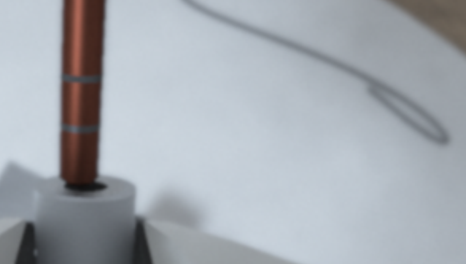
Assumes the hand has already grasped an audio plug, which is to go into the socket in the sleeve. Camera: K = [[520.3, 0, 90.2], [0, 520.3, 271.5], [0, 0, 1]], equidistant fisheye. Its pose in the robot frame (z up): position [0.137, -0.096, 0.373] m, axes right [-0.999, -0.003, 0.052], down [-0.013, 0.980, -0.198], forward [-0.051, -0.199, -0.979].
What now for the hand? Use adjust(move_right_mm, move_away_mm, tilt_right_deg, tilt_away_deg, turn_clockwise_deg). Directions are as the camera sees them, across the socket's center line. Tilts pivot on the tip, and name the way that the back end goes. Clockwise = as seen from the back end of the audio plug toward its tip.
adjust(1.1, -1.4, -1, 7, 0)
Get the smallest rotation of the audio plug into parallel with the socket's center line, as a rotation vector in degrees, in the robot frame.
[7, 0, 0]
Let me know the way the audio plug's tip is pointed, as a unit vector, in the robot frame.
[0.00, 0.72, -0.69]
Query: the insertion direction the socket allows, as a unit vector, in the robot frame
[-0.01, 0.80, -0.60]
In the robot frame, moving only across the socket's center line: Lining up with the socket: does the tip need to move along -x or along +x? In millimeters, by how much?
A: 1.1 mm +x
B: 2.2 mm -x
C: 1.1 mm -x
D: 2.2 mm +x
C
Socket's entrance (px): (85, 186)
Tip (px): (78, 181)
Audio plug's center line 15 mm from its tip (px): (81, 88)
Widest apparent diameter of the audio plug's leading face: 28 px
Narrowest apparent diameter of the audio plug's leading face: 11 px
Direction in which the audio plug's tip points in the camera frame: [-0.04, 0.84, 0.54]
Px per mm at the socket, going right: 6.4
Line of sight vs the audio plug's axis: 67.5°
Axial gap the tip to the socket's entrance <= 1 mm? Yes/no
Yes
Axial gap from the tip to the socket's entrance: 0.4 mm
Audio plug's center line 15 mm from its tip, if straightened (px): (80, 86)
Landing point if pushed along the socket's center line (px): (78, 183)
